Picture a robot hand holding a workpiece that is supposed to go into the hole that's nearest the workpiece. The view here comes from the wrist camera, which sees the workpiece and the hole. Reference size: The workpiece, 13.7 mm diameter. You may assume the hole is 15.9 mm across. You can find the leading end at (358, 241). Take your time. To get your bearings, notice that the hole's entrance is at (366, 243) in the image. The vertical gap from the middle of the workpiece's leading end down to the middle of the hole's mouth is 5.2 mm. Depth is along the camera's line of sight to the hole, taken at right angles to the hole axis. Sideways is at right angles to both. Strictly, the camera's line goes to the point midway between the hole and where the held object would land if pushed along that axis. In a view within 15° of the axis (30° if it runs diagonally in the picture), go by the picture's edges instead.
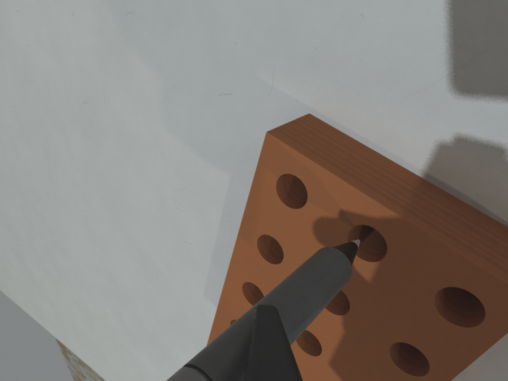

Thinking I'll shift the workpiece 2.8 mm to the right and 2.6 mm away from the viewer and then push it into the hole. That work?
Not yet. Tilt the workpiece's tail end 5 degrees away from the viewer, pivoting on its leading end. Then make that move, and slide it straight in.
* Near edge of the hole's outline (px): (378, 231)
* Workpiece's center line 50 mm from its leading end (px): (282, 315)
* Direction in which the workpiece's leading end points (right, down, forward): [0.61, -0.30, 0.73]
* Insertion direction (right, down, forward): [0.63, -0.37, 0.69]
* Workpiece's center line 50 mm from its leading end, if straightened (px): (278, 324)
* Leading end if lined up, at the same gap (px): (360, 250)
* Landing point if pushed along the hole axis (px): (364, 234)
